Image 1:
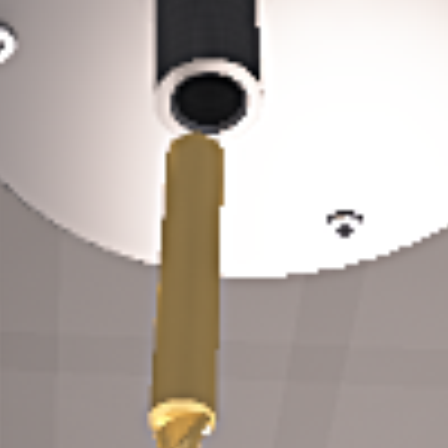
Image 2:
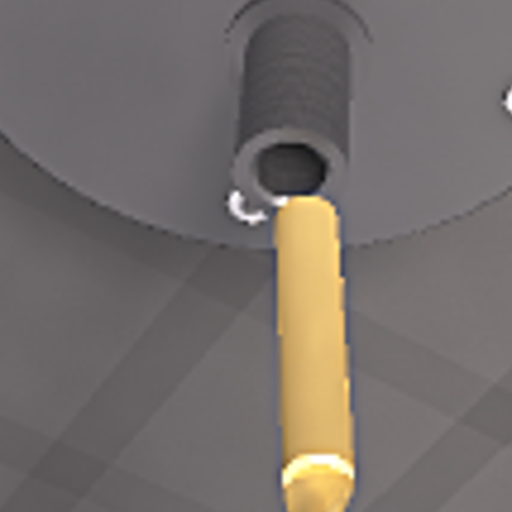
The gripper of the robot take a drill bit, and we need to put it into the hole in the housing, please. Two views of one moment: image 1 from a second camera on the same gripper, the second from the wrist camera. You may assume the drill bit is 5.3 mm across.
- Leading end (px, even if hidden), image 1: x=195, y=150
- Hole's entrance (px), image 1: x=209, y=103
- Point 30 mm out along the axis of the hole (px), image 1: x=216, y=336
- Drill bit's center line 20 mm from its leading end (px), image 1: x=187, y=312
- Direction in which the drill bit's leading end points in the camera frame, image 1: [0.02, -0.75, 0.66]
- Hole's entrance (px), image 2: x=290, y=175
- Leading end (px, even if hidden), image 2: x=306, y=216
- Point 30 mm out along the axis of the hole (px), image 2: x=276, y=411
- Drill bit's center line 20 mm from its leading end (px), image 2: x=313, y=372
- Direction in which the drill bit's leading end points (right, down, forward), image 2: [-0.07, -0.68, 0.73]
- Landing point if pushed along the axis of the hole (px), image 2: x=308, y=175
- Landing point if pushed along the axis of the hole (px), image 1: x=194, y=109

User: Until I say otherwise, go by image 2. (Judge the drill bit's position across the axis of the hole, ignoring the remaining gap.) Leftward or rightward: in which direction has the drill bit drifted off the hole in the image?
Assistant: Rightward

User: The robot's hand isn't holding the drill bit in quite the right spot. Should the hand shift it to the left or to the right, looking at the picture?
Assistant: It should shift it to the left.

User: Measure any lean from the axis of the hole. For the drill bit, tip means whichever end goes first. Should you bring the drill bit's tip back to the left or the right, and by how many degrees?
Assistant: The right, 3°

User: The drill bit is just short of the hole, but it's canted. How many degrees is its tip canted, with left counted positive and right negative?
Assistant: +3°
